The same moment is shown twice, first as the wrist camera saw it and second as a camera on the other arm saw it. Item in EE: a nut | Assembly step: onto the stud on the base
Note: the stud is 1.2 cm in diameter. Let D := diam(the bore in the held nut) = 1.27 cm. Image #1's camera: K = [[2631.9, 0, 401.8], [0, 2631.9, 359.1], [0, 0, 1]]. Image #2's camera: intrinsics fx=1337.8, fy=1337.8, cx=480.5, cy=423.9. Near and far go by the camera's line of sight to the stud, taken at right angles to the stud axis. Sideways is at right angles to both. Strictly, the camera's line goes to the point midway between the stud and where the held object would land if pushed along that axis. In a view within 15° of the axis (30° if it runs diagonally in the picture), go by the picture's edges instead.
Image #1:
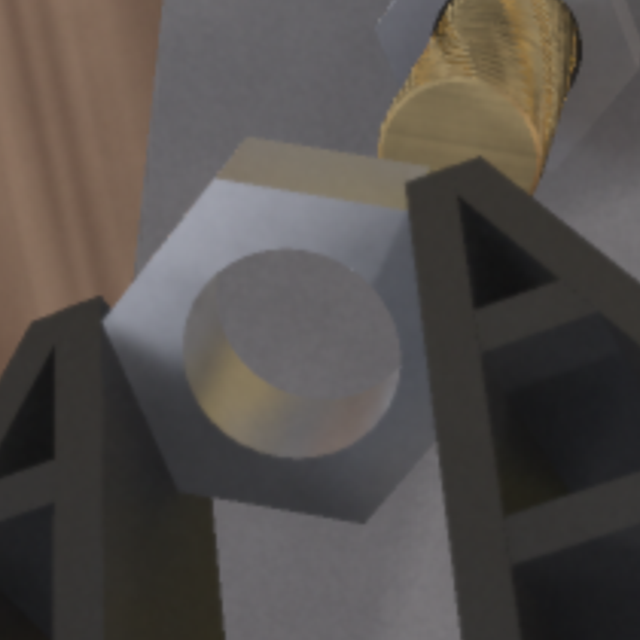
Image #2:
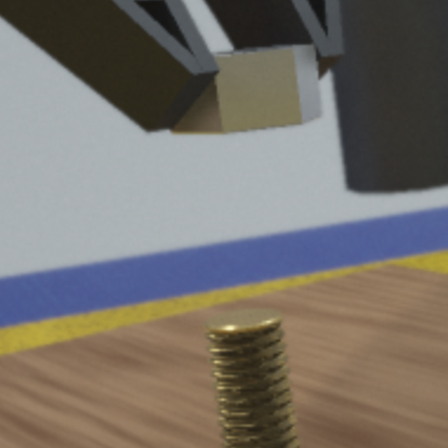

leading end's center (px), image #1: [318, 301]
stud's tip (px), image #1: [458, 158]
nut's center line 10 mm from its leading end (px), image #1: [291, 353]
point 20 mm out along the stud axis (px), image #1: [424, 237]
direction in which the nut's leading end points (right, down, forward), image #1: [0.13, -0.32, 0.94]
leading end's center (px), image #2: [248, 125]
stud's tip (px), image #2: [242, 317]
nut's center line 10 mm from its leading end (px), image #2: [238, 53]
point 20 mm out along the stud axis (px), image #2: [222, 180]
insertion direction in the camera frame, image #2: [0.08, 0.95, 0.31]
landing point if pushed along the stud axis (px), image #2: [273, 307]
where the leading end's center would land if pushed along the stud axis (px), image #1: [378, 187]

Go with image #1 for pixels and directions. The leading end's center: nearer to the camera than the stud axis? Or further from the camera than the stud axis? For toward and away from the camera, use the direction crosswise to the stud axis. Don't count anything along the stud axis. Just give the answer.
further

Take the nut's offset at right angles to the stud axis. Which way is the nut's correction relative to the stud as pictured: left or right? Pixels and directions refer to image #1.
Right
